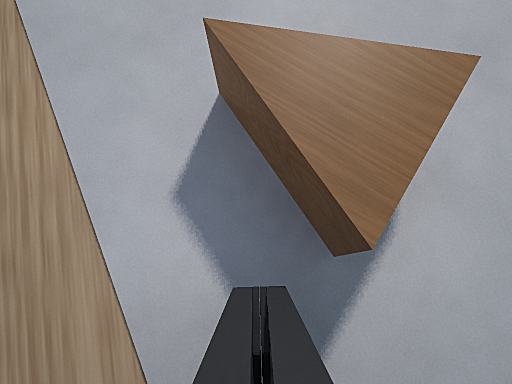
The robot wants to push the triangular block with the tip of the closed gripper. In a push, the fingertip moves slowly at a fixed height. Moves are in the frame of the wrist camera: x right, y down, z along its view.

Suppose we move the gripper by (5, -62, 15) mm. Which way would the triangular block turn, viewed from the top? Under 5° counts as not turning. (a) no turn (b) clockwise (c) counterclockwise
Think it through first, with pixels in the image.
The push goes from (259, 302) to (272, 132).
In the image, it goes mostly up.
The center of mass is at (332, 131). Projected to the push's height, it's at (326, 141).
The push's line passes left of the center of mass.
Pushing up, left of the center of mass, turns it clockwise.
Answer: b

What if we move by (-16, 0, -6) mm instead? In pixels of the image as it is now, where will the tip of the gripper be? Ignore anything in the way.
(209, 308)

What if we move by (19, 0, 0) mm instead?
(314, 302)

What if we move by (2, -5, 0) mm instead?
(265, 287)

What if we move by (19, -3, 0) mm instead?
(314, 294)

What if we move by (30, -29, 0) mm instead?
(347, 218)

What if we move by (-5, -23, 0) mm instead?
(245, 234)
